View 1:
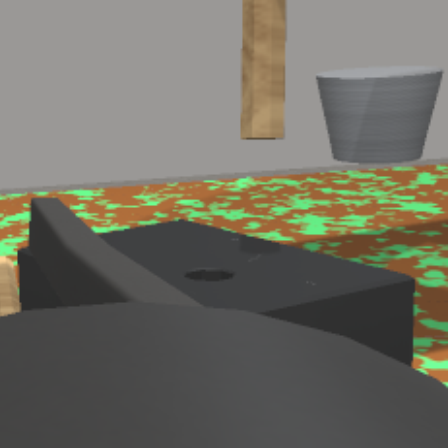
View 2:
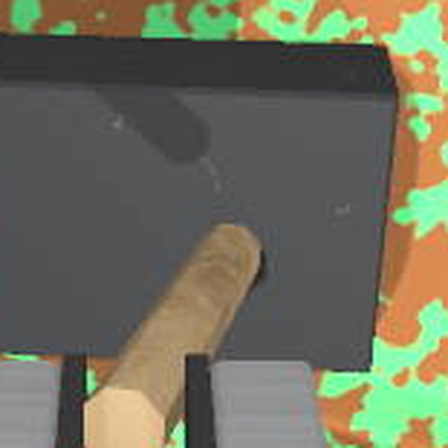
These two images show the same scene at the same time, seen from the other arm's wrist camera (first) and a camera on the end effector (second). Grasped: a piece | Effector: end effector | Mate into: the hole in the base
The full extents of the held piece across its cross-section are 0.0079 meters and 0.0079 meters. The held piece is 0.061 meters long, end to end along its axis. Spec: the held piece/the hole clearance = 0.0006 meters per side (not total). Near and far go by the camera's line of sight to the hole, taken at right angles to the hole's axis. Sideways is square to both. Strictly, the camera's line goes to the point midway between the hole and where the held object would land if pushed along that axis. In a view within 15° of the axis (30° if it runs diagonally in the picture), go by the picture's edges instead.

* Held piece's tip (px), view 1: [262, 138]
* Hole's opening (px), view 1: [208, 274]
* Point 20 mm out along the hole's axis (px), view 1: [207, 176]
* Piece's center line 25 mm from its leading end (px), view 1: [264, 14]
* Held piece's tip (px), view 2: [230, 253]
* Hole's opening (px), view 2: [235, 266]
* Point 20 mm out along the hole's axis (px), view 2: [231, 324]
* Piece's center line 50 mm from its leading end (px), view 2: [149, 384]
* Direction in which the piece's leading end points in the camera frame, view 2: [0.23, -0.31, 0.92]
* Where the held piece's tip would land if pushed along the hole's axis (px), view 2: [236, 184]
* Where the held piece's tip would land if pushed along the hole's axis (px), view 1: [262, 262]

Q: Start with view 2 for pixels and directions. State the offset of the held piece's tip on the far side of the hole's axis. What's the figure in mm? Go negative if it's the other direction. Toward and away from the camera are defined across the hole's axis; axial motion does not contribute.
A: -14

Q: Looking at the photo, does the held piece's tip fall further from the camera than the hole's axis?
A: No

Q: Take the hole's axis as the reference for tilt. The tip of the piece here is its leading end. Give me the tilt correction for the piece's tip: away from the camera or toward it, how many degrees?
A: Toward the camera, 8°

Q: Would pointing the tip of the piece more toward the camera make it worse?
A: No

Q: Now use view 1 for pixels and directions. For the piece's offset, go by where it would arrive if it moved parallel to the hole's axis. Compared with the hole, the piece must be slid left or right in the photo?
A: Left
